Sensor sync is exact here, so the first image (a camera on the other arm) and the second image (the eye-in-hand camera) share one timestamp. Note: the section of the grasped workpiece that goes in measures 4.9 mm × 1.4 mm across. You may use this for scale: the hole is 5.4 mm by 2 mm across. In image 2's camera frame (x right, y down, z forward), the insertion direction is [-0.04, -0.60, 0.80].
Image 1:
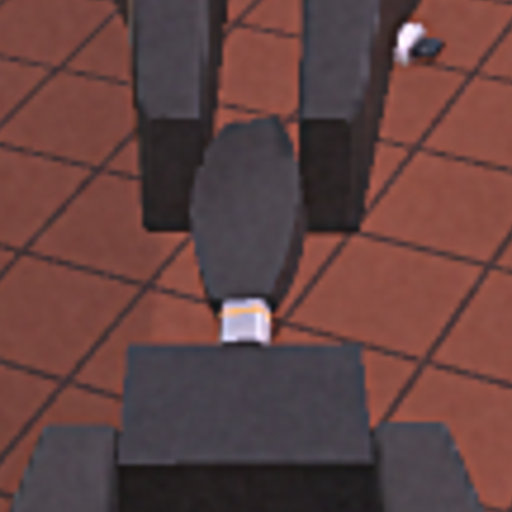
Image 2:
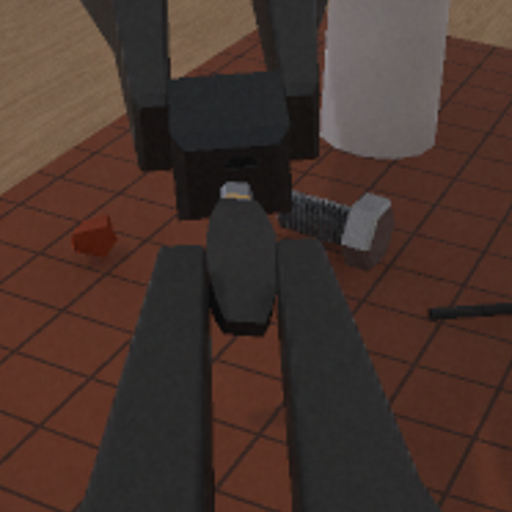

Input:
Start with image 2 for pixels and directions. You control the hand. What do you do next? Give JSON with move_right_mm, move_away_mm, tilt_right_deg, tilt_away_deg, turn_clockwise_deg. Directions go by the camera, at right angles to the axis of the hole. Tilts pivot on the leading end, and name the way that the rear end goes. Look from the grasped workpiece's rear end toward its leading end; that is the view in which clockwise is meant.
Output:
{"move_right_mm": 1.3, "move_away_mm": 0.1, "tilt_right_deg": 2, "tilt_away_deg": 6, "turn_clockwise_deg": -9}
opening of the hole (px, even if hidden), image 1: [227, 383]
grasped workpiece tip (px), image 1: [241, 345]
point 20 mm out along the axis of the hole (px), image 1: [227, 273]
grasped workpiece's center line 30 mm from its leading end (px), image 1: [250, 172]
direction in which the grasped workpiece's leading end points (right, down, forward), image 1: [-0.04, 0.60, -0.80]
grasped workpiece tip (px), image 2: [236, 186]
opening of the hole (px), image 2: [241, 163]
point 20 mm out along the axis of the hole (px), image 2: [250, 236]
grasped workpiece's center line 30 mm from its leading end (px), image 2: [242, 292]
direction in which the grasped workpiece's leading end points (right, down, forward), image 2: [0.00, -0.53, 0.85]
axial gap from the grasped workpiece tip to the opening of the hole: 6.5 mm
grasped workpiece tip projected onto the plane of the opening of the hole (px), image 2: [234, 163]
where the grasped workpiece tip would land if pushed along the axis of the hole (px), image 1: [241, 383]
